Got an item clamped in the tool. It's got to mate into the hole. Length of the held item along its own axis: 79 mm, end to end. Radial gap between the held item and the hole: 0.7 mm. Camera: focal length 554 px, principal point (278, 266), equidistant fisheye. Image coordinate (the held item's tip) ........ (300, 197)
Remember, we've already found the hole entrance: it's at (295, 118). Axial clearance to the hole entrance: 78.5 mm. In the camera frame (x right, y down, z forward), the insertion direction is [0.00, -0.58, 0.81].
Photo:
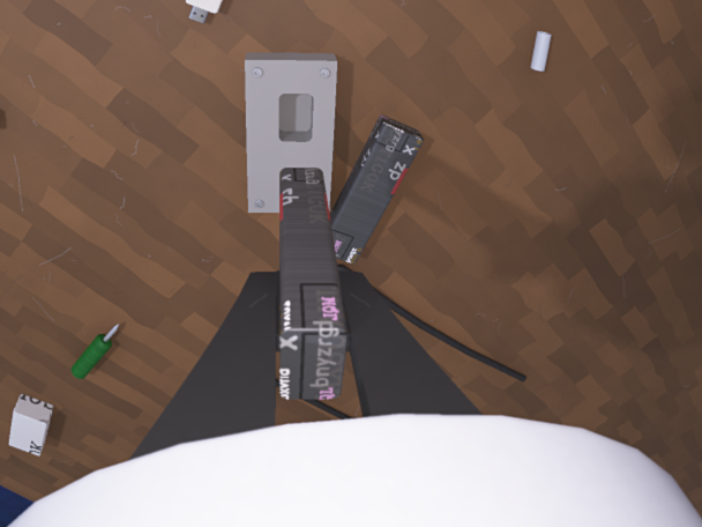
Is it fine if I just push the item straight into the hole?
Yes. It's lined up and straight, so guide it straight in.
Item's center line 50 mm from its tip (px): (307, 288)
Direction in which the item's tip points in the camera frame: [0.00, -0.58, 0.81]
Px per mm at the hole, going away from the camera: 2.0
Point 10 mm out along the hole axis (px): (296, 125)
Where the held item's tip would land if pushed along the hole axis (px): (294, 117)
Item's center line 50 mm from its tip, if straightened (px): (307, 288)
